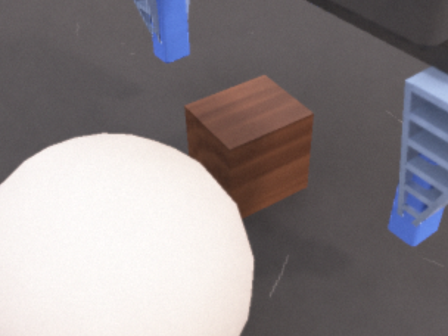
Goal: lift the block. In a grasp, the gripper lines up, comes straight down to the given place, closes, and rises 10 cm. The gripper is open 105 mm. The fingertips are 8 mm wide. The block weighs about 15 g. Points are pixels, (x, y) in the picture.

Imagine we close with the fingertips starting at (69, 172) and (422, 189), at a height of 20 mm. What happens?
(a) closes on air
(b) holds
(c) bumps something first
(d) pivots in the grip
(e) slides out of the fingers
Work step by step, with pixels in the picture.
Way in: clear.
The fingers overlap it by 11 mm from their tips.
They meet a corner or a slope.
That's too steep for friction to hold.
Answer: e
